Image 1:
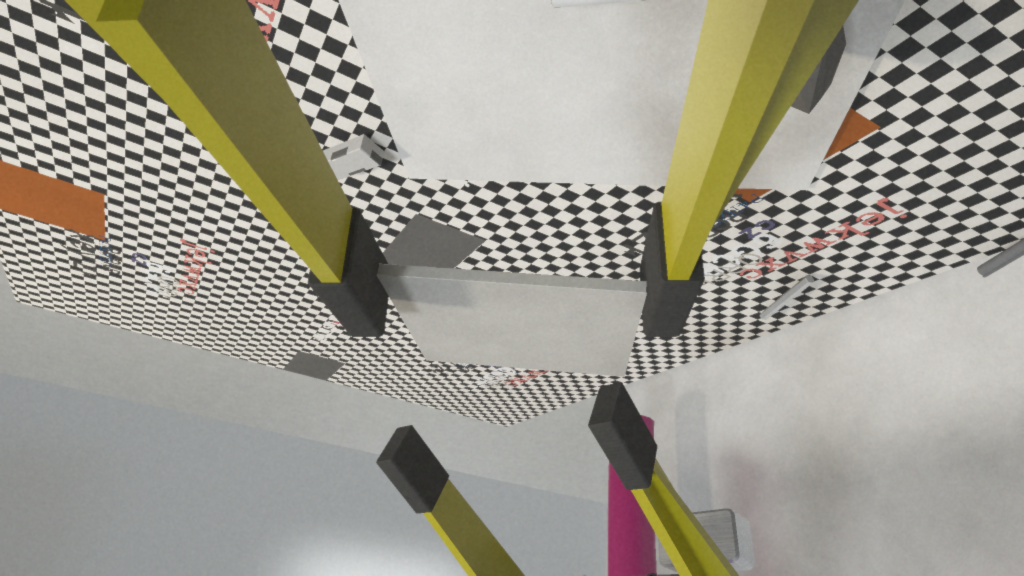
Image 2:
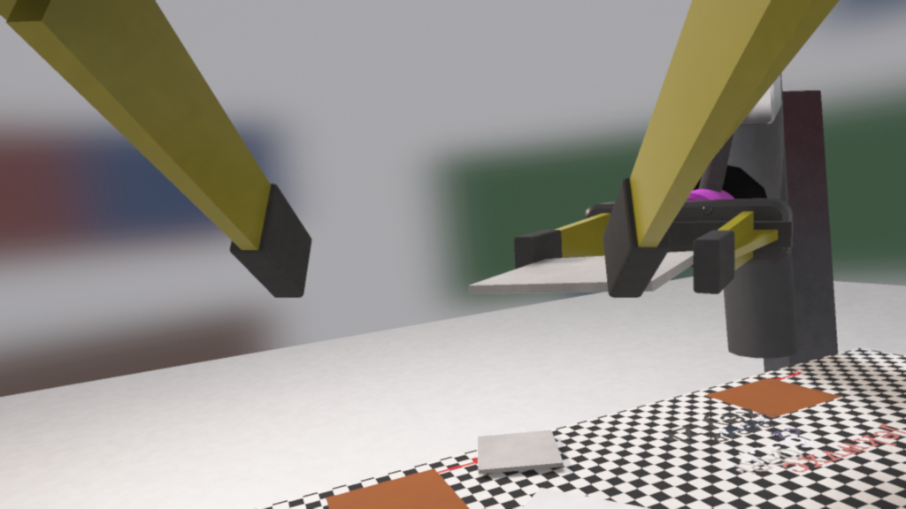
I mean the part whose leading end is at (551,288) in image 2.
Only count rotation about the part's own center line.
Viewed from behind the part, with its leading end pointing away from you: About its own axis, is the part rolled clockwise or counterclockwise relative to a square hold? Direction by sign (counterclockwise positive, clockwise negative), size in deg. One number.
-4.8
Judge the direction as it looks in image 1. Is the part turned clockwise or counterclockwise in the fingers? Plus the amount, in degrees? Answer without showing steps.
Clockwise, 4.8°
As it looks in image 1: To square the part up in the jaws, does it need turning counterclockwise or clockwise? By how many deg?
Counterclockwise, 4.8°
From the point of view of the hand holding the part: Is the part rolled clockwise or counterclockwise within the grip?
Clockwise
